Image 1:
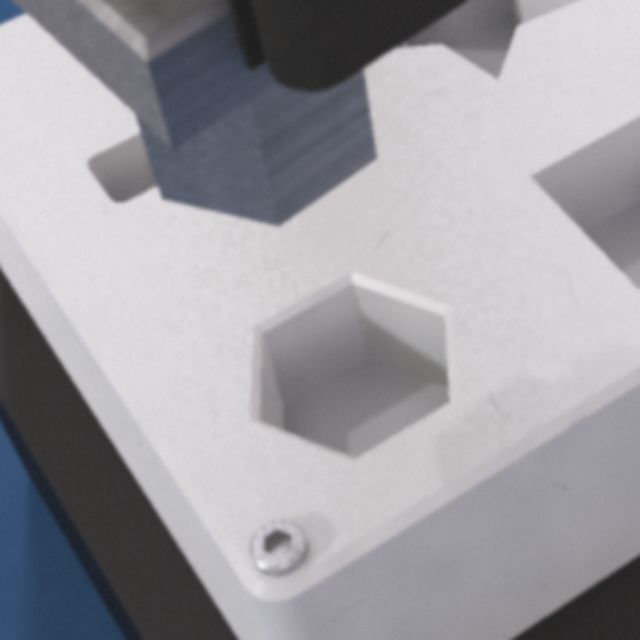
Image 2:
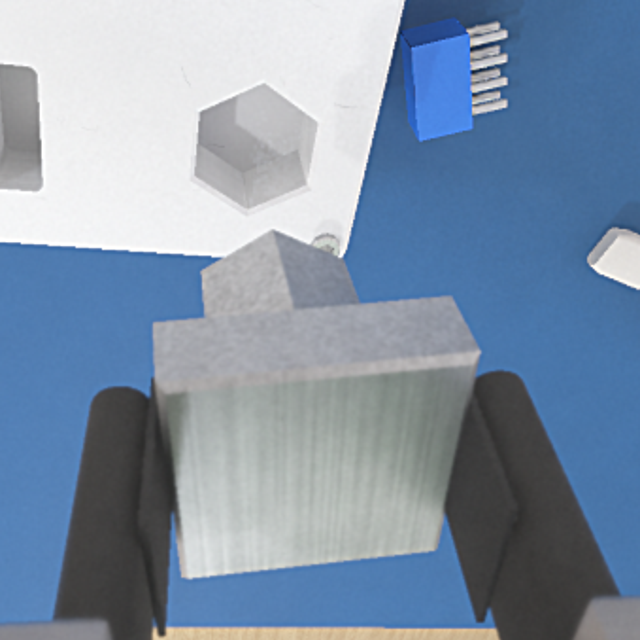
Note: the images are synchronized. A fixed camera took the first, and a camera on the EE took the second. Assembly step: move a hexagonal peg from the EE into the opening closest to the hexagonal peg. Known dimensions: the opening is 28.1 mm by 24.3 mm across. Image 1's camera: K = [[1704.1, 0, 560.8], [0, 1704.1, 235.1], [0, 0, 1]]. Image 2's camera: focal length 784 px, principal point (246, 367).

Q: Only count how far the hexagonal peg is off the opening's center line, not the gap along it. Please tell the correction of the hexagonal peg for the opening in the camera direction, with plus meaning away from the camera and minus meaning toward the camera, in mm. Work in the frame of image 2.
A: -4 mm
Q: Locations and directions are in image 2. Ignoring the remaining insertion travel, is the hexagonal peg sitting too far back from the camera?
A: Yes.
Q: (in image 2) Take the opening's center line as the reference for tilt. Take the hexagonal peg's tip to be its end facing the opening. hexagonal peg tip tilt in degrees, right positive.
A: -2.9
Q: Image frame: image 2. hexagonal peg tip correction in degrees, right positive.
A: 2.9
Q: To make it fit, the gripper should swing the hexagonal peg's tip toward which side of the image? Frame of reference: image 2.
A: Right
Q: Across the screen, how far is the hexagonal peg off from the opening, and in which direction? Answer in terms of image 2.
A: 1 mm to the left
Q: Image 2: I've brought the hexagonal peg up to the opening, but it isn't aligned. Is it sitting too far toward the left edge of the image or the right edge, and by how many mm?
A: The left edge, 1 mm
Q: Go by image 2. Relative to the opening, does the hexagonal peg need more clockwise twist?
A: Yes.
